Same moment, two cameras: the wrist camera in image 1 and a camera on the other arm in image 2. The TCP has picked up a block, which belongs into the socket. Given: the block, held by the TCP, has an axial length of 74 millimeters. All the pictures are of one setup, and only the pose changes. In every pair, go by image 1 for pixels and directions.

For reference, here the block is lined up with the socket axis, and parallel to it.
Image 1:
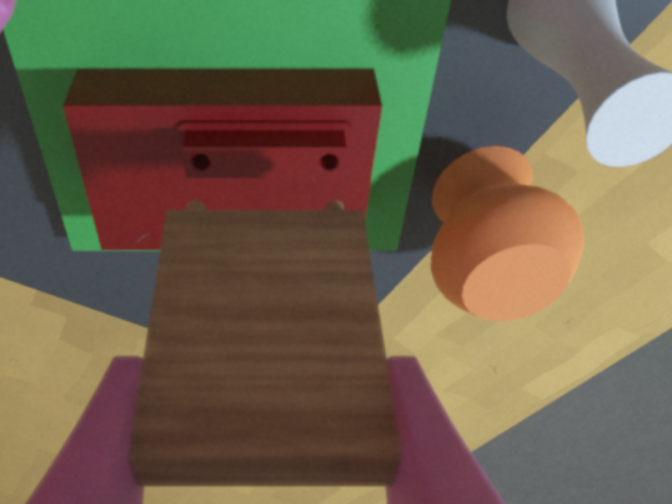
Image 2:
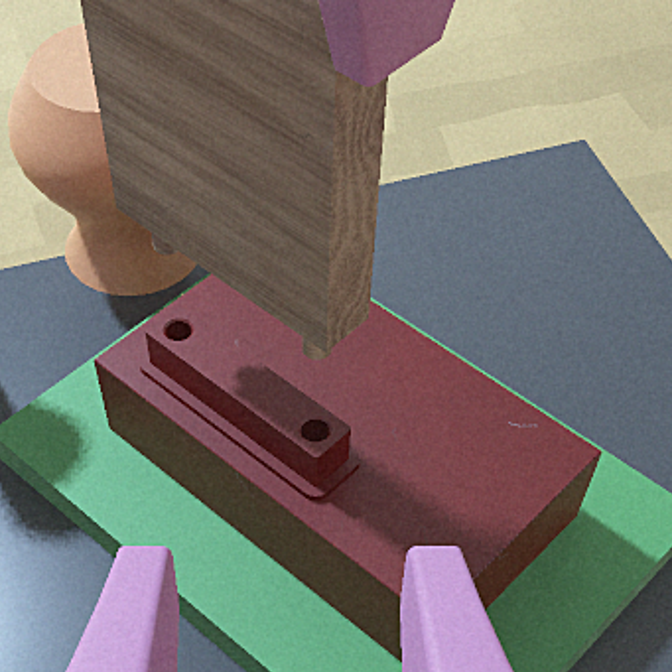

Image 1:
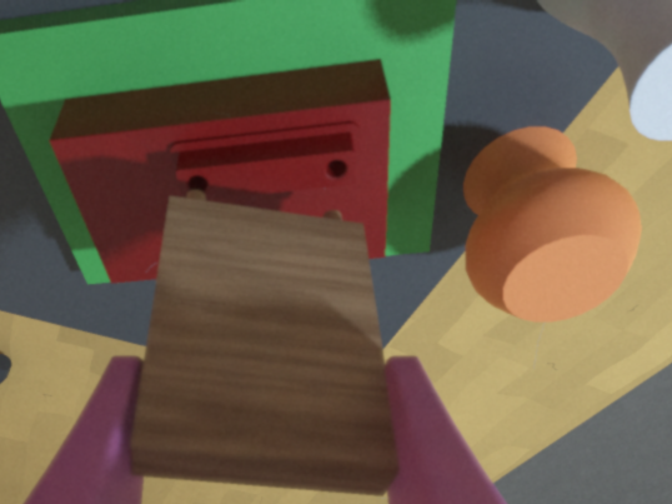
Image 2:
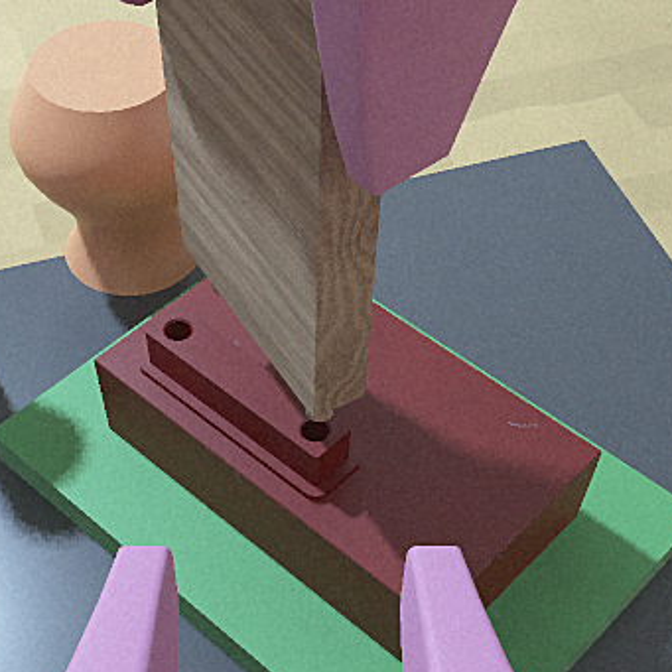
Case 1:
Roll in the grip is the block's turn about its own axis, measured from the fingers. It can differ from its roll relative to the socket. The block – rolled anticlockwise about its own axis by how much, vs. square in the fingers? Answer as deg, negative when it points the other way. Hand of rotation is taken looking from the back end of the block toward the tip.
-10
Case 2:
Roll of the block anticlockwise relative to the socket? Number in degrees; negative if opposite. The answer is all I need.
-17
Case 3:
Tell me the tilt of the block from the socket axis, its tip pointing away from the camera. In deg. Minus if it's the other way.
0
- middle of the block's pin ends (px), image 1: [265, 206]
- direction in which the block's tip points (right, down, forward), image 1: [0.00, -0.79, 0.61]

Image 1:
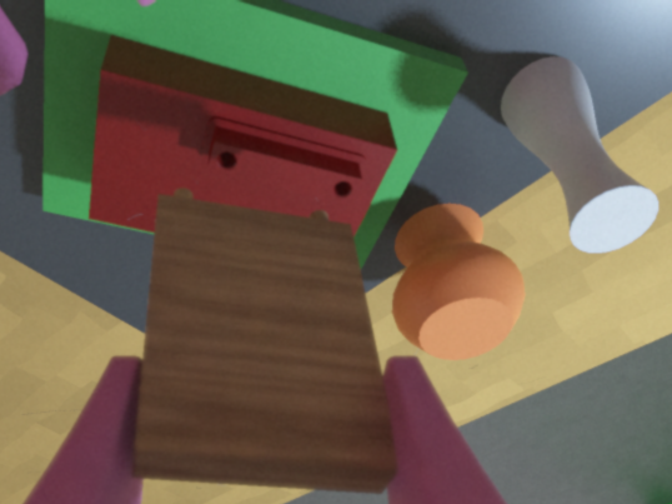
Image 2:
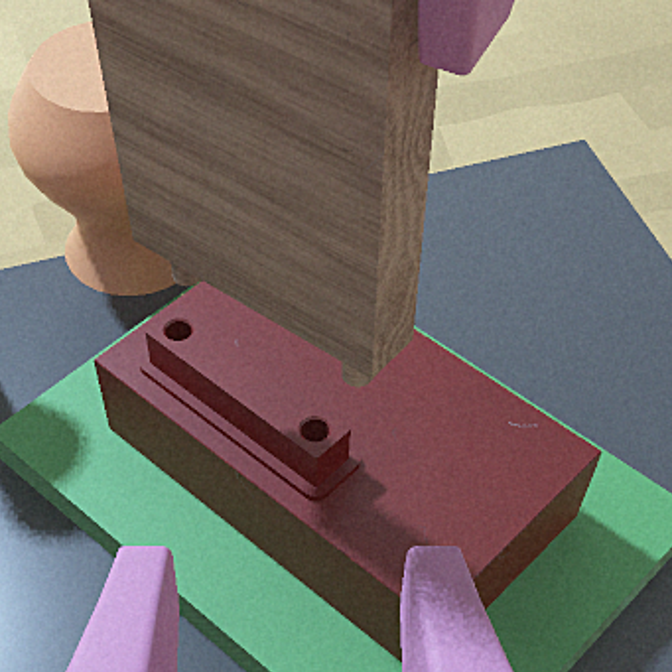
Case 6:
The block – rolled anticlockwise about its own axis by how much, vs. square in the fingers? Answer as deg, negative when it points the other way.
-13
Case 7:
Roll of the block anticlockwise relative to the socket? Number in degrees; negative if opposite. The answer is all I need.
4
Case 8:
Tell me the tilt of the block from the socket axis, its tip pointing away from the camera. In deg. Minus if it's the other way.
0
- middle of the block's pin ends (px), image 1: [252, 205]
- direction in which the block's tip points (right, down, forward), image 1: [-0.05, -0.79, 0.61]

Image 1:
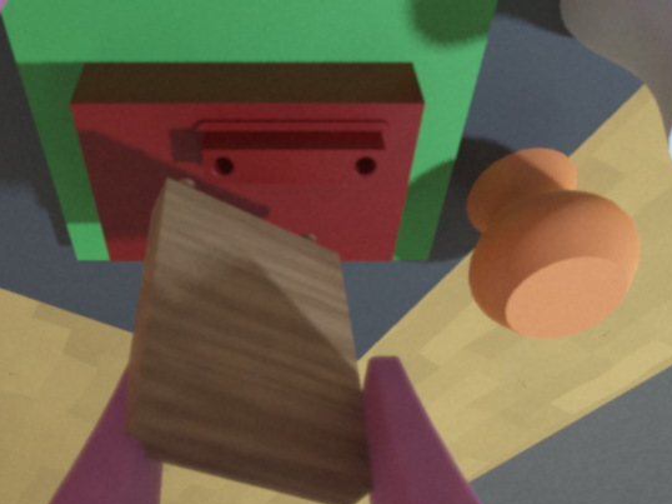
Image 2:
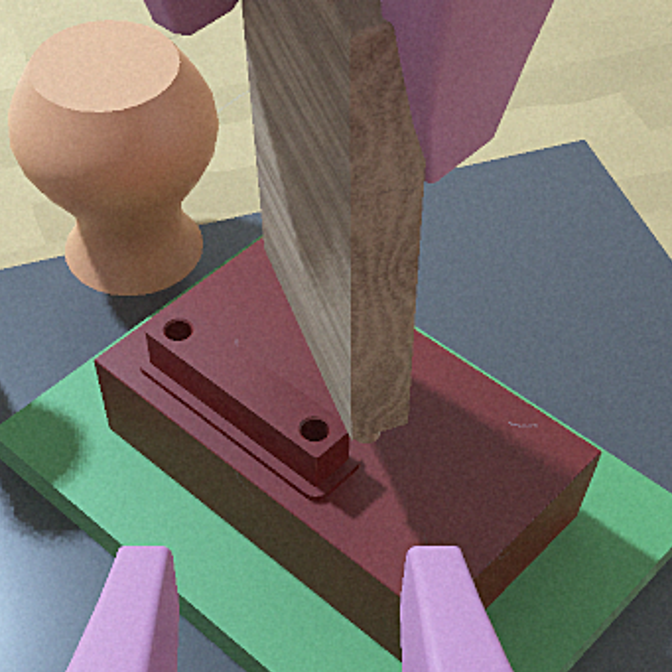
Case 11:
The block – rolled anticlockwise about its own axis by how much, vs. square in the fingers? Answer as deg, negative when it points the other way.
-29
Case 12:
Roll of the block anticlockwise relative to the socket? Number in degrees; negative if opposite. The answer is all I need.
-29
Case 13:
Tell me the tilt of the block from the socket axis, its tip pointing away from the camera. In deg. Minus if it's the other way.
2
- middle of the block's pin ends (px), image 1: [248, 214]
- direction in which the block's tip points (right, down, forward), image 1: [-0.03, -0.76, 0.65]
